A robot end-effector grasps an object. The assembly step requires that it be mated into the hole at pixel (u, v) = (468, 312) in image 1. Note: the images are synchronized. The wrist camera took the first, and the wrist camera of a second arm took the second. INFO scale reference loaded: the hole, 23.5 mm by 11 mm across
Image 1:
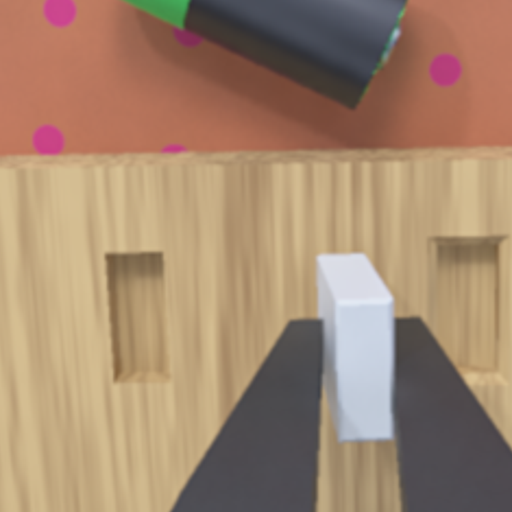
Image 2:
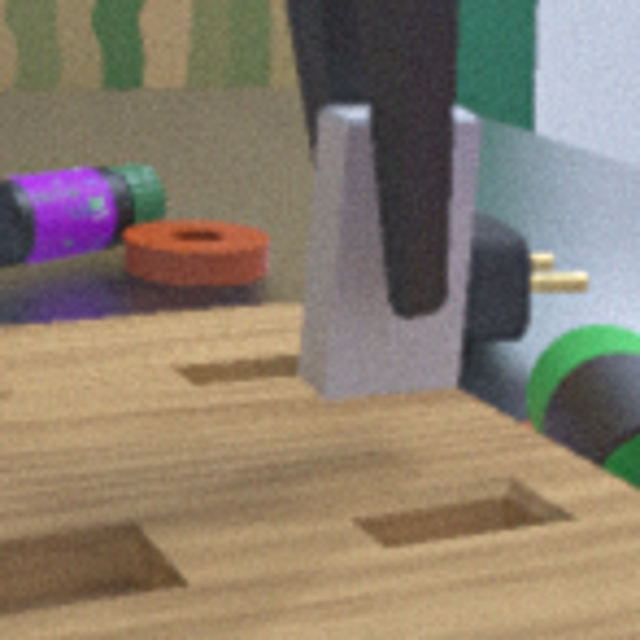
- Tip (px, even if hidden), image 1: (341, 313)
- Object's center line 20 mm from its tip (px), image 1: (353, 341)
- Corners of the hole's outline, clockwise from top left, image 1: (437, 246), (500, 245), (499, 375), (437, 376)
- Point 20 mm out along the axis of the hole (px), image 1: (480, 339)
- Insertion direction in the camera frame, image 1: [-0.01, -0.24, 0.97]
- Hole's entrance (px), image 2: (451, 510)
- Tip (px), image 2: (377, 385)
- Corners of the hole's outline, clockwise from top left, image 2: (345, 505), (506, 482), (559, 515), (391, 541)
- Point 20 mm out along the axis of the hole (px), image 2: (457, 347)
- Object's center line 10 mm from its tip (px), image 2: (383, 314)
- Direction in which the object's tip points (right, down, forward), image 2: [-0.07, 0.99, 0.12]
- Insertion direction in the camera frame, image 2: [-0.03, 1.00, 0.03]
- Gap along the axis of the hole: 8 mm
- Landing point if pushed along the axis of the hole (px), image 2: (375, 445)
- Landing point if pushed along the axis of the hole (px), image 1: (341, 303)
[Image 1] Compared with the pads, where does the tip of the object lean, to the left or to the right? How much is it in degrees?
6° left
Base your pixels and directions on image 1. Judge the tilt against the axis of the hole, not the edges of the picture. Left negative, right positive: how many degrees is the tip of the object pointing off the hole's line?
-6°
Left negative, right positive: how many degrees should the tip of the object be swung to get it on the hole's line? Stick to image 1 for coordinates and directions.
6°
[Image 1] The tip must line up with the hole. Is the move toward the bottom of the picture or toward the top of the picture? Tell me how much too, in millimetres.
2 mm down
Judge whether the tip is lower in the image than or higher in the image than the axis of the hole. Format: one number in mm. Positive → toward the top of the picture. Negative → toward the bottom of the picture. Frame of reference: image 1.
2
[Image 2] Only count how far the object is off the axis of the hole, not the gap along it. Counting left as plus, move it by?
-10 mm
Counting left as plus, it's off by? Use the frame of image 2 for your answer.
10 mm
